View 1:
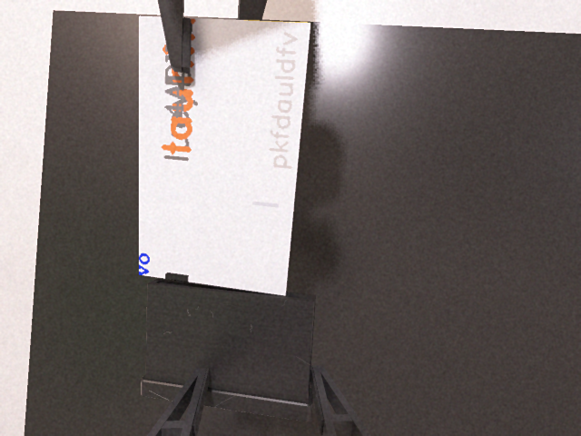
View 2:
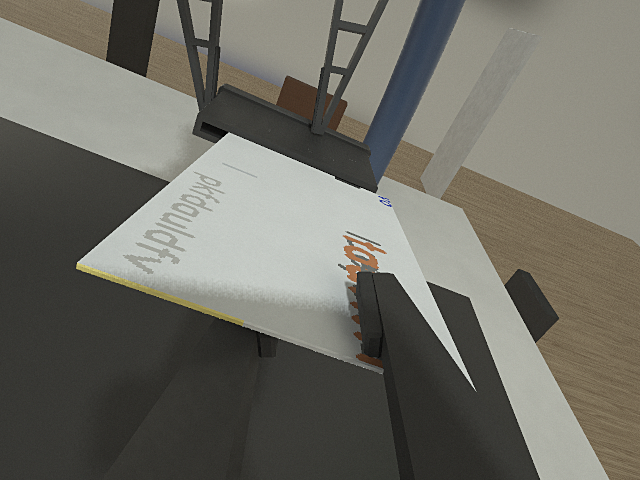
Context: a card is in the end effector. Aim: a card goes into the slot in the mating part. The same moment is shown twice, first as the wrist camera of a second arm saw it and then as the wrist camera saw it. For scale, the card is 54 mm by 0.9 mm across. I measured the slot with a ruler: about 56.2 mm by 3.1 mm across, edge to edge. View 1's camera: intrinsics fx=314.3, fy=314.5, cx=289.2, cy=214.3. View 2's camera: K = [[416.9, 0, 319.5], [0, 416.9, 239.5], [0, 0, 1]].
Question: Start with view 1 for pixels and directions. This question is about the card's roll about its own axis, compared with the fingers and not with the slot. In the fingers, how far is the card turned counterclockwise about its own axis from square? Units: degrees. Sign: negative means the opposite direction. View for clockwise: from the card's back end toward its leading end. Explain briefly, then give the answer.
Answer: Across its leading end, its midline runs from (143, 275) to (281, 295)
Square in the fingers, that would run from (130, 286) to (280, 283)
So it's rolled about 23° clockwise
Answer: -23
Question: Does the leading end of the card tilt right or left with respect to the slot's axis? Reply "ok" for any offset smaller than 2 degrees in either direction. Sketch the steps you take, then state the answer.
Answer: Leading end at (210, 284)
50 mm back along its center line: (216, 140)
If it were straight, that would be at (215, 141)
The difference has a component of 1.7 px right
At about 3.09 px/mm, that's 1.7 / 3.09 = 0.6 mm
Its back end leans asin(0.6 / 50) = 1° that way, so its leading end points left
Answer: ok
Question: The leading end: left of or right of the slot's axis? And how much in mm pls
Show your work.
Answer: Leading end at (210, 284), slot at (230, 289)
Gap along the axis ≈ 1.3 mm
Pushed straight in, it lands at (210, 288)
Its miss has a component of 20.7 px left
Scale that way ≈ 2.88 px/mm
Offset = 20.7 / 2.88 = 7.2 mm
Answer: 7.2 mm left
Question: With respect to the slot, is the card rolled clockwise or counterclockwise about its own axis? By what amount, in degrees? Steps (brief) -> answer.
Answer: Across its leading end, its midline runs from (143, 275) to (281, 295)
Matched to the slot, that would run from (143, 275) to (281, 295)
So it's rolled about 0°
Answer: 0 degrees
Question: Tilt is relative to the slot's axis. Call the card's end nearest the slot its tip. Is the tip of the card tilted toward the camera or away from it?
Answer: away
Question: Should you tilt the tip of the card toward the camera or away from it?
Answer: toward
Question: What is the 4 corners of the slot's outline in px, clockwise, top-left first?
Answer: (154, 282), (159, 280), (309, 296), (309, 299)
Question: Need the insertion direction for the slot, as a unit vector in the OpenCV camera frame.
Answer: [-0.06, 0.99, 0.09]
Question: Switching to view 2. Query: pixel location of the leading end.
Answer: (310, 168)
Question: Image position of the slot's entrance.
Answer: (288, 161)
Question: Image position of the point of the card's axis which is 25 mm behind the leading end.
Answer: (308, 192)
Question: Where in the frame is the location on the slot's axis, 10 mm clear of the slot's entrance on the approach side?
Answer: (286, 173)
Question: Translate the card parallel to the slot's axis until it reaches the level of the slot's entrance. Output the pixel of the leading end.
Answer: (310, 166)
